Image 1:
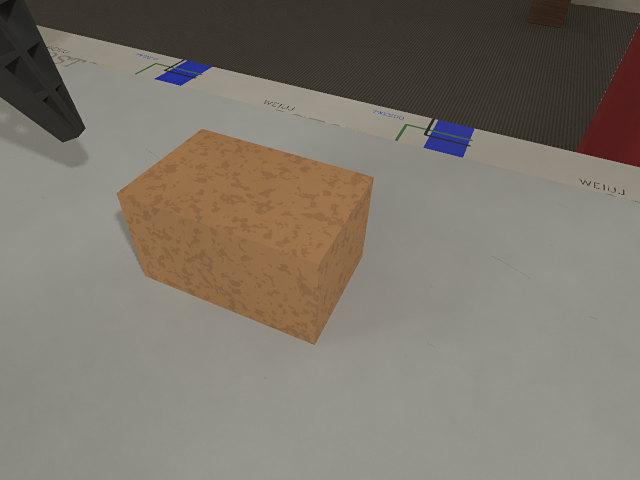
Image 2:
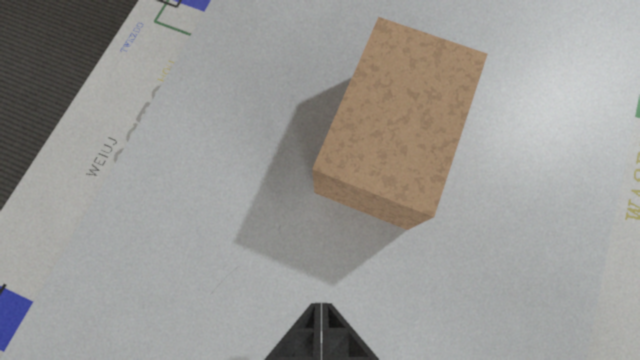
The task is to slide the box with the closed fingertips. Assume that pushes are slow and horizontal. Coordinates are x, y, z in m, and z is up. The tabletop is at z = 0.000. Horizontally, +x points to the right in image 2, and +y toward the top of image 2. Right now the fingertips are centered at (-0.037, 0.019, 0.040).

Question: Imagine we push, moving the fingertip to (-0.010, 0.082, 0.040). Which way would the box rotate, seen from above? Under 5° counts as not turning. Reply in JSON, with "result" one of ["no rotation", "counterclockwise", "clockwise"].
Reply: {"result": "no rotation"}

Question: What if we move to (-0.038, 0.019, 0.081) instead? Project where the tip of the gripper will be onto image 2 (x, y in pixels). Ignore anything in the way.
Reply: (319, 331)

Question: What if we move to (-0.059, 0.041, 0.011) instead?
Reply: (274, 257)

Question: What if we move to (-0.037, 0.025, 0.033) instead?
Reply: (321, 296)
